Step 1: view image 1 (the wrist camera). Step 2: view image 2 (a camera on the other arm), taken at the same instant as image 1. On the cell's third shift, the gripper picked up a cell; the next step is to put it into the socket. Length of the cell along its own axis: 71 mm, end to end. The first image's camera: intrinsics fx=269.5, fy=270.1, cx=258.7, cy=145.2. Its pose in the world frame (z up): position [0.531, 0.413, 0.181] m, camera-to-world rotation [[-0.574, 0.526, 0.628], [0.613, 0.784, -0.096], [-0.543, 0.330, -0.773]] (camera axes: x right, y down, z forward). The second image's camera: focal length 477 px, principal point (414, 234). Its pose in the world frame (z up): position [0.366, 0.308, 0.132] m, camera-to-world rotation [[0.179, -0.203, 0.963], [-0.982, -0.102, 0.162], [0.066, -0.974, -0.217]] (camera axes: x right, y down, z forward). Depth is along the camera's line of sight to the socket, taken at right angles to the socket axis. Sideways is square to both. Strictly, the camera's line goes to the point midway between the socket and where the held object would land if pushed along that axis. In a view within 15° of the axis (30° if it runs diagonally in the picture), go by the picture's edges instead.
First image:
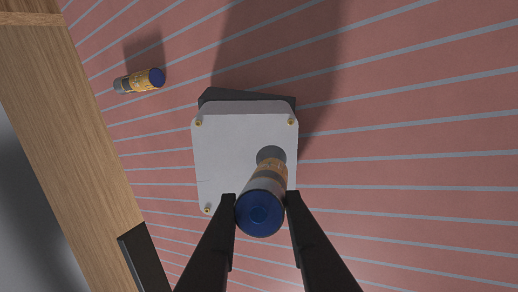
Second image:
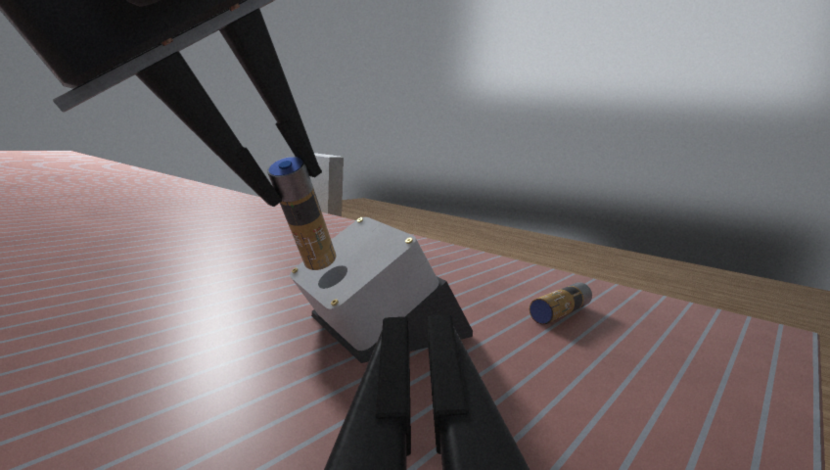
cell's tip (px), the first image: (272, 173)
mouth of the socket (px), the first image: (271, 159)
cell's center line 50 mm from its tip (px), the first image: (263, 197)
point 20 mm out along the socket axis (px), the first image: (273, 173)
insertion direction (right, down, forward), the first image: [-0.02, -0.39, 0.92]
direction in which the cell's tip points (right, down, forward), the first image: [0.13, -0.13, 0.98]
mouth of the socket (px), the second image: (332, 276)
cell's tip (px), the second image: (320, 259)
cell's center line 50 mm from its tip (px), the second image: (296, 195)
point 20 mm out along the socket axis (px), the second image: (317, 253)
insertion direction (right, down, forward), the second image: [0.41, 0.77, 0.49]
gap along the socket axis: 14.0 mm
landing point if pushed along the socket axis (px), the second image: (331, 275)
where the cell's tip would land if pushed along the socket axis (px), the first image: (270, 163)
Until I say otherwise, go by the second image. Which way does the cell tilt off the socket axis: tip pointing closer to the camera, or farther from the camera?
farther
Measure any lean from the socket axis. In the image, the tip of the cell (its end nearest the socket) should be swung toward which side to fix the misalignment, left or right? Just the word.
right
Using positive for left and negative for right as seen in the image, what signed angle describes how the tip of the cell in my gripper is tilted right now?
11°
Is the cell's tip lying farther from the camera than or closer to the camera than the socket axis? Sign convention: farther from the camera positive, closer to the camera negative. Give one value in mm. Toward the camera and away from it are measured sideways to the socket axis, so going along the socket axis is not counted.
3.2
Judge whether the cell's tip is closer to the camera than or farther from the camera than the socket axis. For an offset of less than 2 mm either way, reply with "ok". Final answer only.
farther
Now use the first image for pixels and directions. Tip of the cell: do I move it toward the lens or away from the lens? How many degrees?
Toward the lens, 16°
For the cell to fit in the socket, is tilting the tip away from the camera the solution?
No
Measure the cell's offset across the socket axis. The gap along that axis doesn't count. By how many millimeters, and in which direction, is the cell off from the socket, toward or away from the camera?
3.2 mm away from the camera
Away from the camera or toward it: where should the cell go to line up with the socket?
Toward it
